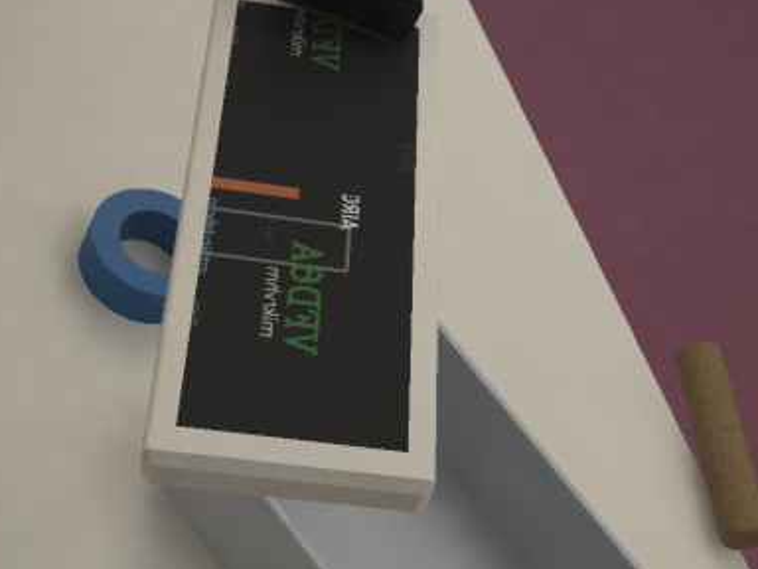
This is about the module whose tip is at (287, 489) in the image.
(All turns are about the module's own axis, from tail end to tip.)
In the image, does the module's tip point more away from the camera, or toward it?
Toward
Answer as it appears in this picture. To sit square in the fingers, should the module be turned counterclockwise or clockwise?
Clockwise
